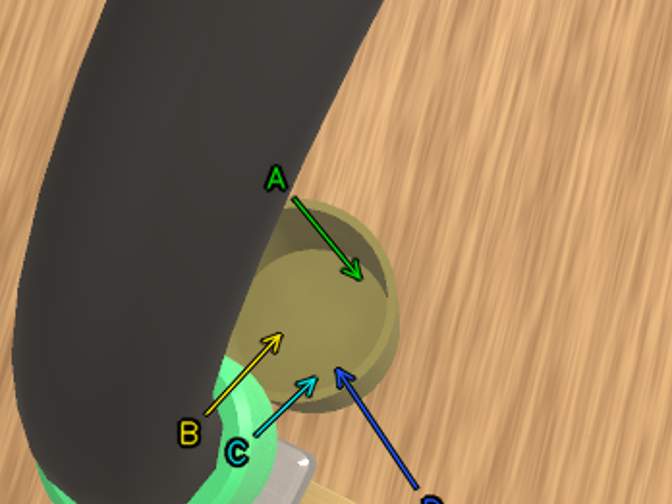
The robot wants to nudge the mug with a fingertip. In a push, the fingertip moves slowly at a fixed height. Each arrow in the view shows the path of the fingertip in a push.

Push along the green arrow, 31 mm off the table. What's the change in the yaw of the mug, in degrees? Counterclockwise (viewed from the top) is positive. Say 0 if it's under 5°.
-37
